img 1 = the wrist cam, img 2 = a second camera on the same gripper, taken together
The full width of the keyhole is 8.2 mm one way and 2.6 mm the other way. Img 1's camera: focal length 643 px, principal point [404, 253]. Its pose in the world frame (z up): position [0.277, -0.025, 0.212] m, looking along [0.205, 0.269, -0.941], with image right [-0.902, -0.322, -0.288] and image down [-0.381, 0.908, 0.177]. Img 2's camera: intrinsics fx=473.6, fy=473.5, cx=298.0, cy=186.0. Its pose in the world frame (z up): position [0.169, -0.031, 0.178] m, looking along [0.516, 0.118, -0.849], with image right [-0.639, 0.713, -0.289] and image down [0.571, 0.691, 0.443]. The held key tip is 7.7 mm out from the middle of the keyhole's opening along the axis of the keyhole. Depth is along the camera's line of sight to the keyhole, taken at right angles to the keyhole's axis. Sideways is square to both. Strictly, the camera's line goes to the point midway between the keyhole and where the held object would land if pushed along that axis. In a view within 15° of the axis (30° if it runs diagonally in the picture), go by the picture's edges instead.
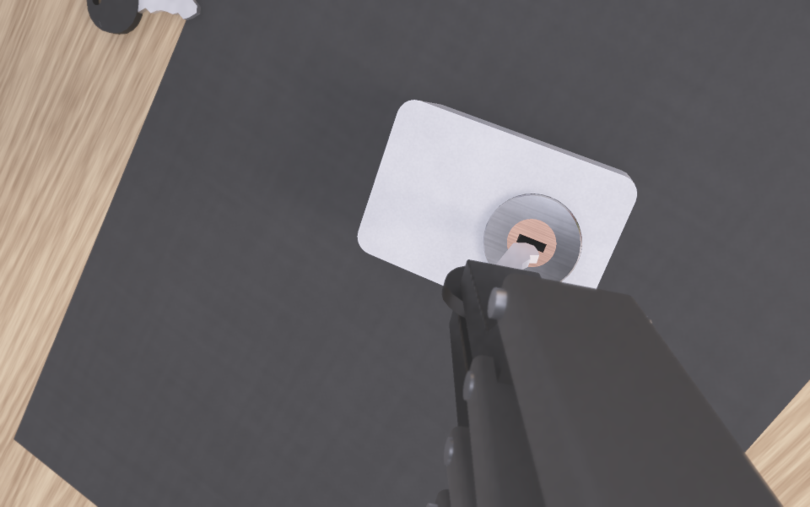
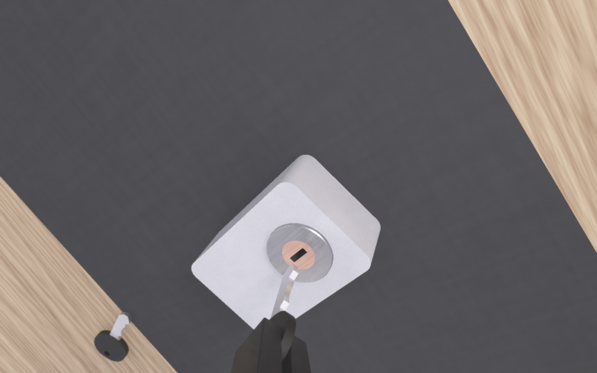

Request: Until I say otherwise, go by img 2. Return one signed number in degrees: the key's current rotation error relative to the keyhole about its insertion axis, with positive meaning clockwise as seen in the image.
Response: -4
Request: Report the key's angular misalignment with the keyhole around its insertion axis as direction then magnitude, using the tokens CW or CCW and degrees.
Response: CCW 4
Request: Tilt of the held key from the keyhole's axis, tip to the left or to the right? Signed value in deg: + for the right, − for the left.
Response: -8
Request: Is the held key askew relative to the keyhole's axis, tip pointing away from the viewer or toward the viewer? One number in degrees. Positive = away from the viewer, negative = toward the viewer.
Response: -7
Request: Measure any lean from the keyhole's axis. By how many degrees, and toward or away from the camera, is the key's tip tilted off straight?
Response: 7 degrees, toward the camera.
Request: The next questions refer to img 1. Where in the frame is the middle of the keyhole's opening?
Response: [531, 243]
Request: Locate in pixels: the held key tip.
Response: [528, 248]
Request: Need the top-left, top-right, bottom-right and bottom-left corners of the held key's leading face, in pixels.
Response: [525, 242], [534, 245], [531, 253], [523, 250]
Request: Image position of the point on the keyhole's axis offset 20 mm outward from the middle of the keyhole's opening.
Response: [523, 255]
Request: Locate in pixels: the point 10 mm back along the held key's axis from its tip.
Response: [520, 259]
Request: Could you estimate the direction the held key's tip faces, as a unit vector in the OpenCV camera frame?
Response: [0.39, -0.31, 0.87]
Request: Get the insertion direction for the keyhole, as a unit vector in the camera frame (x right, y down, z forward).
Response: [0.29, -0.18, 0.94]
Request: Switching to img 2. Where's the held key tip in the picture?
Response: [293, 266]
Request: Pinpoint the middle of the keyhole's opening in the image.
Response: [298, 255]
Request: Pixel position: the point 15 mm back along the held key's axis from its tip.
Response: [284, 296]
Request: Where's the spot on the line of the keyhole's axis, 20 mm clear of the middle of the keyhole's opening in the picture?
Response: [282, 286]
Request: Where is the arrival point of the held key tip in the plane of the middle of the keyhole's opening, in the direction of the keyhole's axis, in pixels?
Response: [298, 255]
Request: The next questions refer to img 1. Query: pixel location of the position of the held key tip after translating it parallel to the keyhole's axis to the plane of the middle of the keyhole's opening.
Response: [531, 243]
